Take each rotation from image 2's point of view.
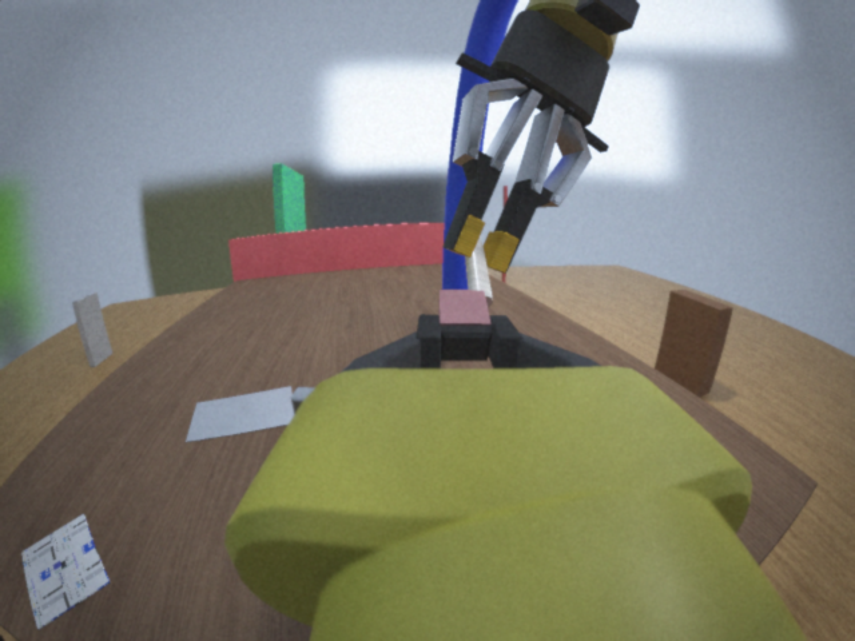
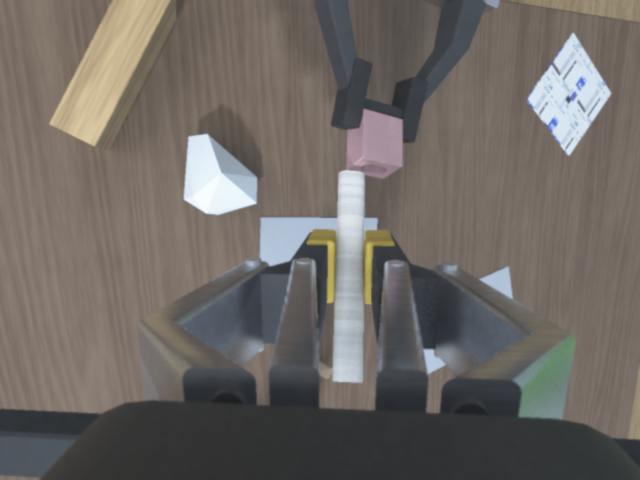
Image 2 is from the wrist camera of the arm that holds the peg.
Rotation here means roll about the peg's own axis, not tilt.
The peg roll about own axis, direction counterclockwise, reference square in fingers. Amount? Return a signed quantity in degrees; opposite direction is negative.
-9
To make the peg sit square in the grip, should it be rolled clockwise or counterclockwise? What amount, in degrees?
9° counterclockwise
